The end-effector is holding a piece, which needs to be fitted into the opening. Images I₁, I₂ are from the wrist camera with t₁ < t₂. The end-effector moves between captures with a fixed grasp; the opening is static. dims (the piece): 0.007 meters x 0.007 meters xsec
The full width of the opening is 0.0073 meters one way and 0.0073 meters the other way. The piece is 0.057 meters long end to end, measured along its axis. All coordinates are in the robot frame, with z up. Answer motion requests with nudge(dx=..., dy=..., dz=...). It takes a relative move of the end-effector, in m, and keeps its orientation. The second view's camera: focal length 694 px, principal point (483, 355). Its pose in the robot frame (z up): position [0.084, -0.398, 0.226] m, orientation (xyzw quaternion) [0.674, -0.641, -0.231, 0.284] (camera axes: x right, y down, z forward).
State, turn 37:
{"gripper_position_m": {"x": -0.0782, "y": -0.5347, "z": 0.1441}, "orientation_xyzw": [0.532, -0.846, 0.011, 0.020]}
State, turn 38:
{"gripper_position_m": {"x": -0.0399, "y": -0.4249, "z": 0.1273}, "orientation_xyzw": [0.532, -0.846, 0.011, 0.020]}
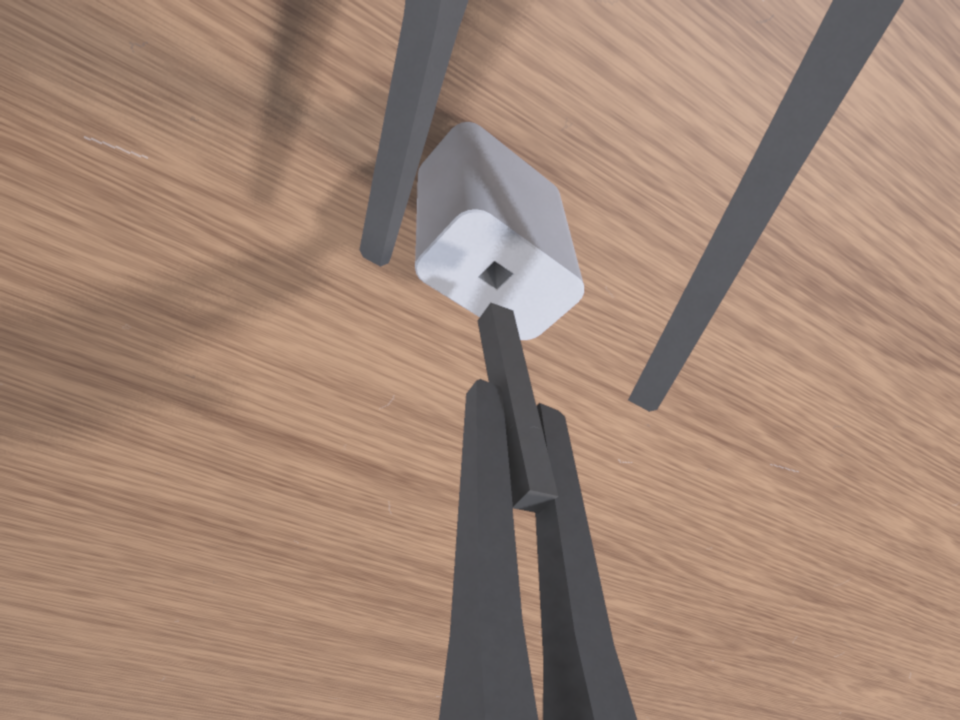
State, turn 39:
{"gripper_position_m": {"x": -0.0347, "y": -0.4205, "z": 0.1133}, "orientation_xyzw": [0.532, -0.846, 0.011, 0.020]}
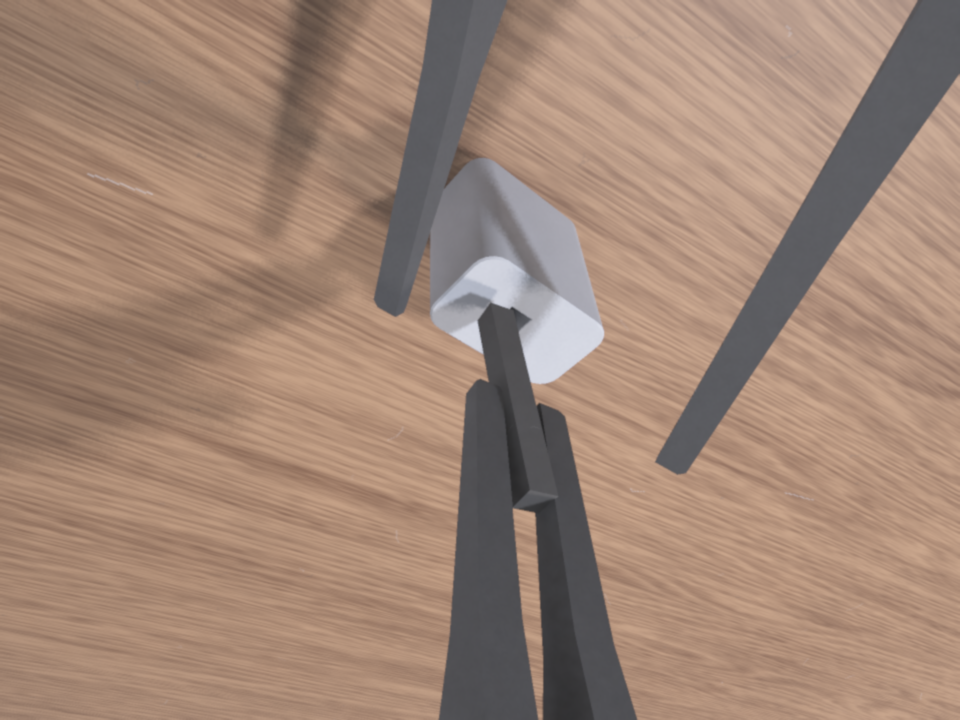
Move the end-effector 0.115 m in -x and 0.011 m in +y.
nudge(dx=-0.1150, dy=0.0110, dz=0.0000)
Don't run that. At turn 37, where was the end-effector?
{"x": -0.0782, "y": -0.5347, "z": 0.1441}
